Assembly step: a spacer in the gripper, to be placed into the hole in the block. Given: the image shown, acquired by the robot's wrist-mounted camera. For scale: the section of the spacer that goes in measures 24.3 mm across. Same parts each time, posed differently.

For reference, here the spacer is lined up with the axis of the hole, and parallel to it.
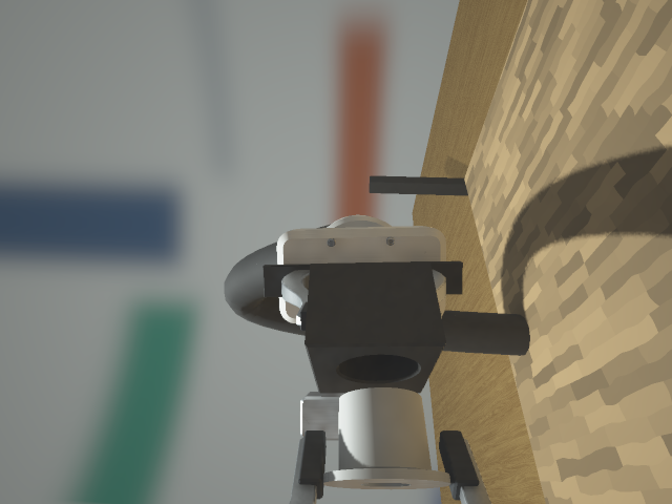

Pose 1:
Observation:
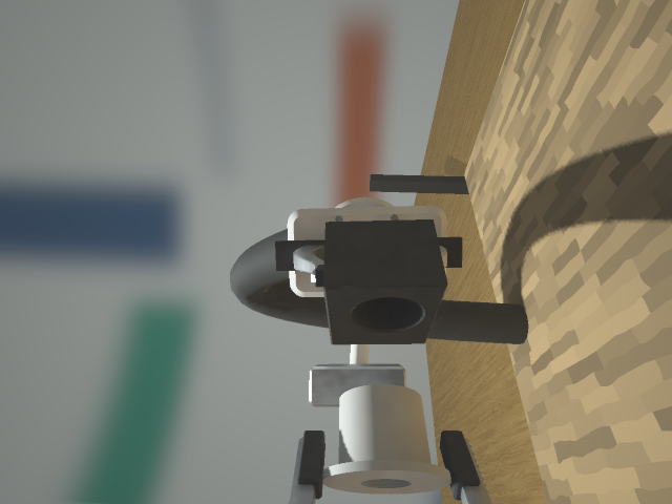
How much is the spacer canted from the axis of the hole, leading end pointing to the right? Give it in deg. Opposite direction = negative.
0
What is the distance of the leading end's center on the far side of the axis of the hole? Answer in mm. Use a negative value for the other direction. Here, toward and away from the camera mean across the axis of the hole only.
-0.7
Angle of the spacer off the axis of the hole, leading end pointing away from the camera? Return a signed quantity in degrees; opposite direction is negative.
+5
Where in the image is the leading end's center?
(380, 400)

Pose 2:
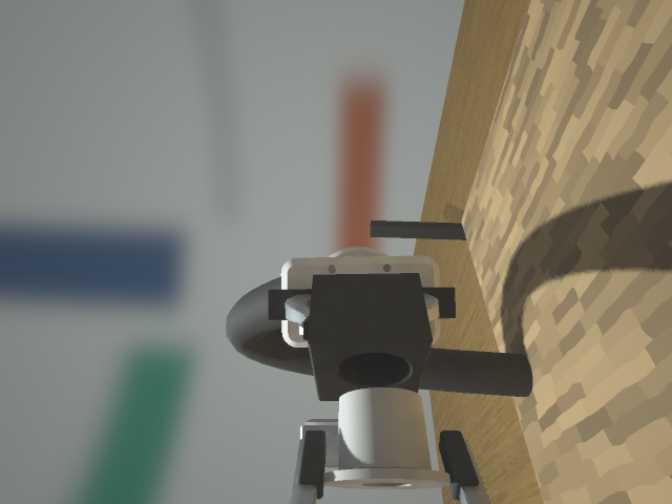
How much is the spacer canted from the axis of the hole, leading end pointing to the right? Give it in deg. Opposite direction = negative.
0
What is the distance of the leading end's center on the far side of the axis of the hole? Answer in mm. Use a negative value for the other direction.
-8.6
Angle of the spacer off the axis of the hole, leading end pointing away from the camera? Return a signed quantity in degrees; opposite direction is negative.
-7
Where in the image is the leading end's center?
(379, 400)

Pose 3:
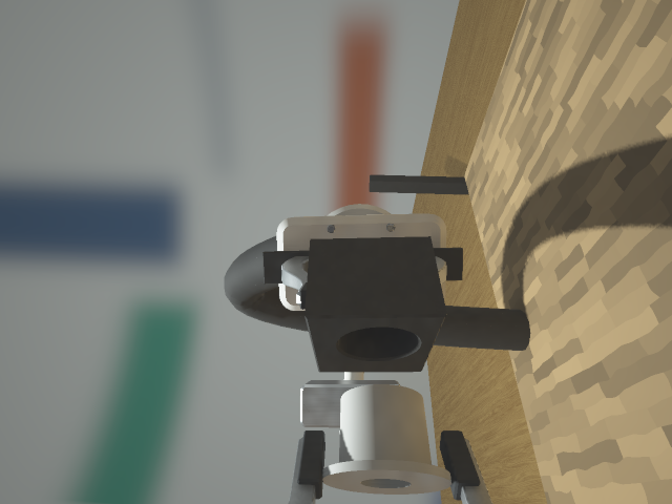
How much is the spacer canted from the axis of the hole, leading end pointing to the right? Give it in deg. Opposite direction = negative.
+1
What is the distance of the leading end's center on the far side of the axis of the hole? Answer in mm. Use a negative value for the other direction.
+6.0
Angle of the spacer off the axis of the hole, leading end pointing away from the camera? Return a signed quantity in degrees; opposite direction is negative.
+5
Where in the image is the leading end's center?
(381, 400)

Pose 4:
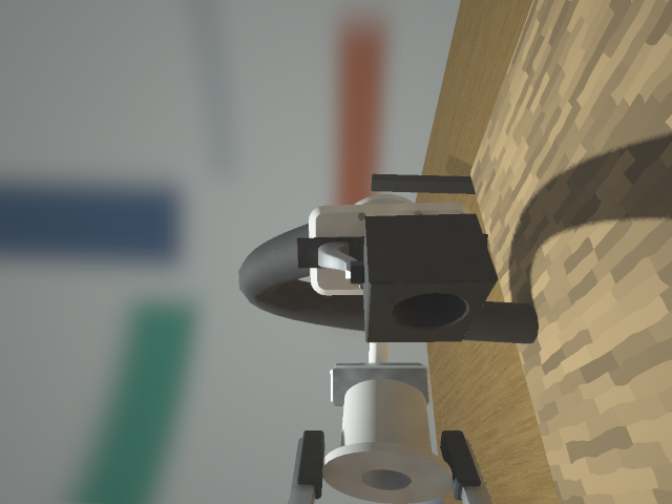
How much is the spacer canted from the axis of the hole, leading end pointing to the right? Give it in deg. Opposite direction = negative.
+2
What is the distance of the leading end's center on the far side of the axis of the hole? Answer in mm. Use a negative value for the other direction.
+1.4
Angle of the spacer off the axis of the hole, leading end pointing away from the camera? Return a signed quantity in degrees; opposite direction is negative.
+15
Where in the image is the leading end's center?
(384, 402)

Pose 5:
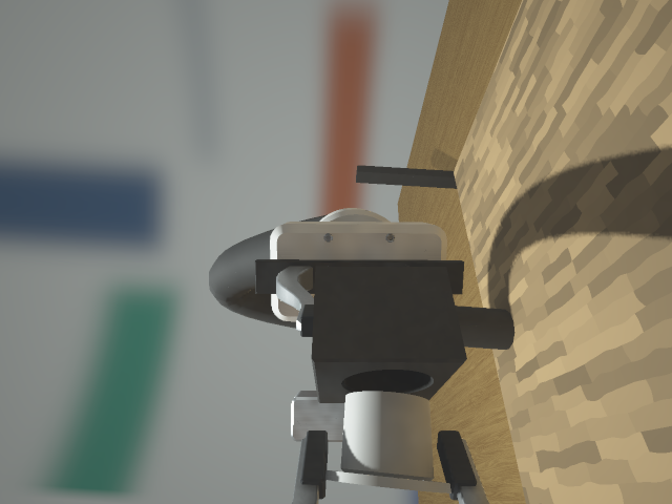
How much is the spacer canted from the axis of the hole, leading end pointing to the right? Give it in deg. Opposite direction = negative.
+5
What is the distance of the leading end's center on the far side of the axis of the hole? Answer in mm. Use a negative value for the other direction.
+4.5
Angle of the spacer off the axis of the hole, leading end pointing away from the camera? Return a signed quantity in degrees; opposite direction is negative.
-3
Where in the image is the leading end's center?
(386, 399)
